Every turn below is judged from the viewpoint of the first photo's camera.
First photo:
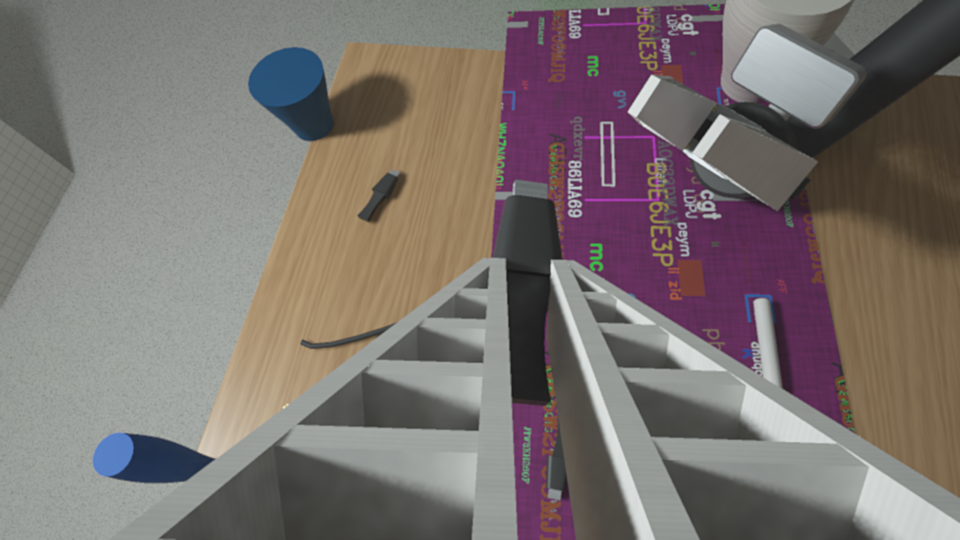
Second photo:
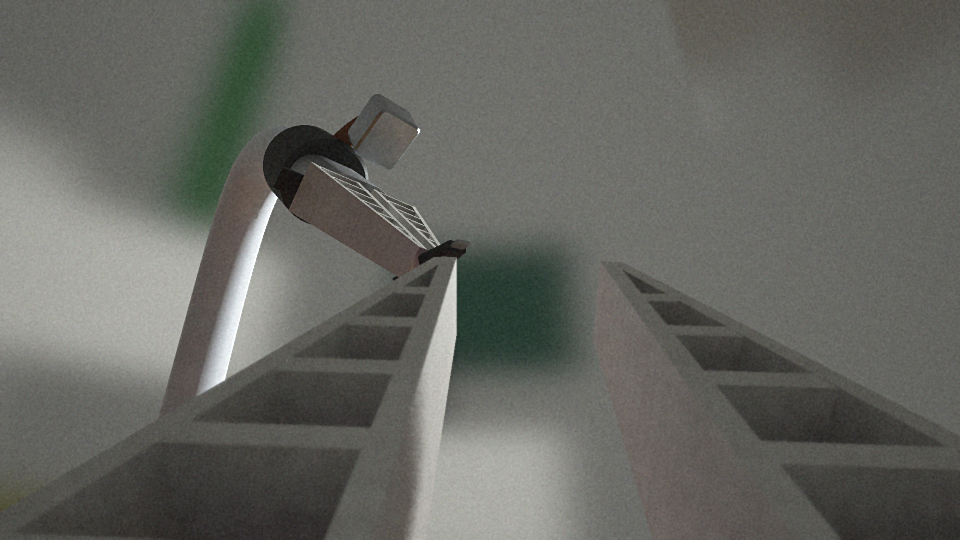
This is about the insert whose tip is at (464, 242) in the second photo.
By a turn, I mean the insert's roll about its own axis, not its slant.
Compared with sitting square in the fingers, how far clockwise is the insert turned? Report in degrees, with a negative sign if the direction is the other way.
9
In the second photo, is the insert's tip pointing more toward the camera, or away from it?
toward
